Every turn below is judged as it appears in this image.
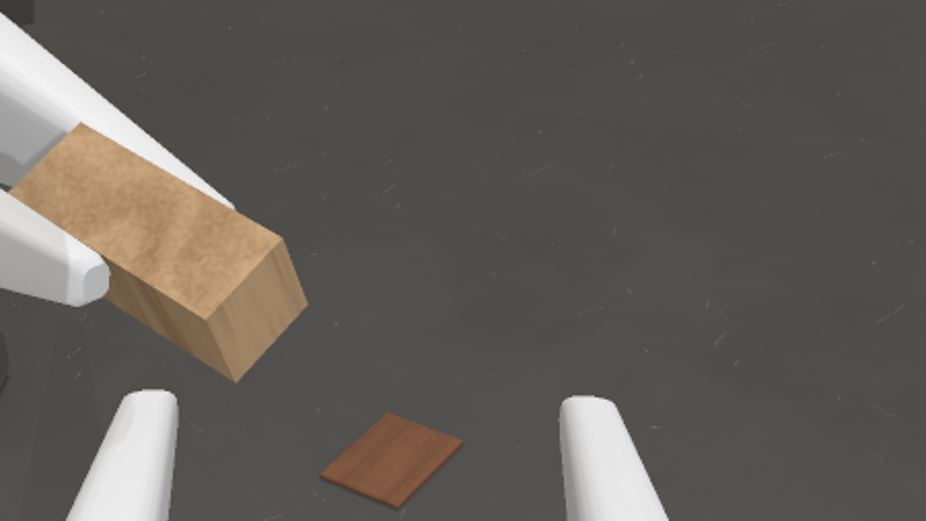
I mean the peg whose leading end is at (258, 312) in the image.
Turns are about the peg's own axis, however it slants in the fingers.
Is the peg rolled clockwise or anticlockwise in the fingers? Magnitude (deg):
Anticlockwise, 31°
